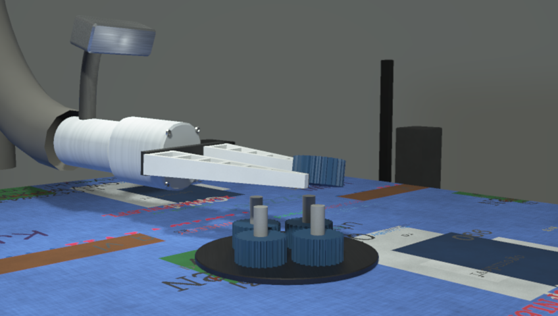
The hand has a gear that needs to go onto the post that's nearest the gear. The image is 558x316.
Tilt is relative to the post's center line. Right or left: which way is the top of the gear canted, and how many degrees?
Right, 5 degrees

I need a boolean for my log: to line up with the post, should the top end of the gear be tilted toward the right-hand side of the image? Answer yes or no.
no

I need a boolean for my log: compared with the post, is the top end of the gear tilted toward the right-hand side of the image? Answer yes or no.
yes

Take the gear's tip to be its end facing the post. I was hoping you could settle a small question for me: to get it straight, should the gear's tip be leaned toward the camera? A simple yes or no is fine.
No

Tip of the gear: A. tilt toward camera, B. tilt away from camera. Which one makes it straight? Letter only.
B
